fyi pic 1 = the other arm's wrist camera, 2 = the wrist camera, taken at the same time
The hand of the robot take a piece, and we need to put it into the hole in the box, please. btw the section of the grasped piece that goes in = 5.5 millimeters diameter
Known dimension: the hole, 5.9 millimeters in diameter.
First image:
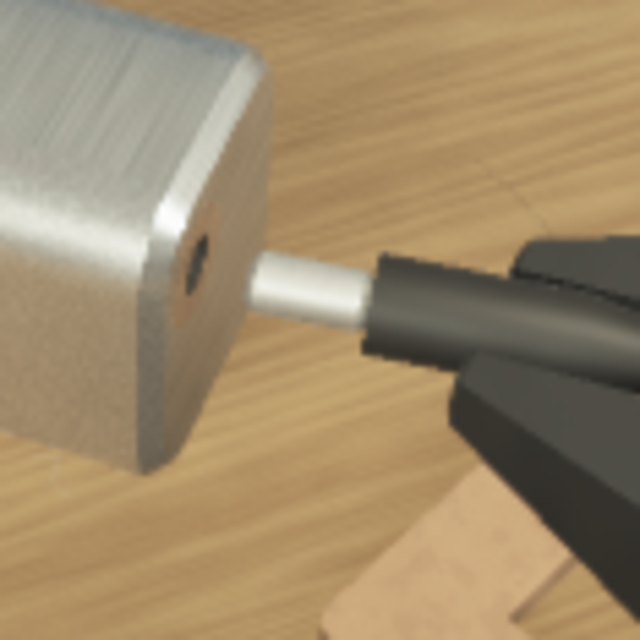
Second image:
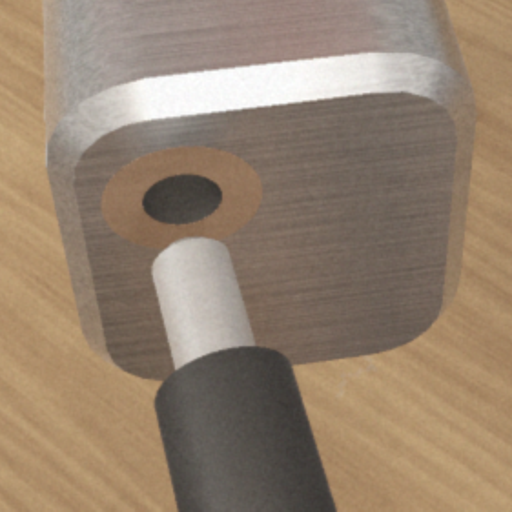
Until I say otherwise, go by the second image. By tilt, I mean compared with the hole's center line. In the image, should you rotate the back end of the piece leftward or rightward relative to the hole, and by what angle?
Leftward, 7.3°

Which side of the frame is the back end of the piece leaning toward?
Right

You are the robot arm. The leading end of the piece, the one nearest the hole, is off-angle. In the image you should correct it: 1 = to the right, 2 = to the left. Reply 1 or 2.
1
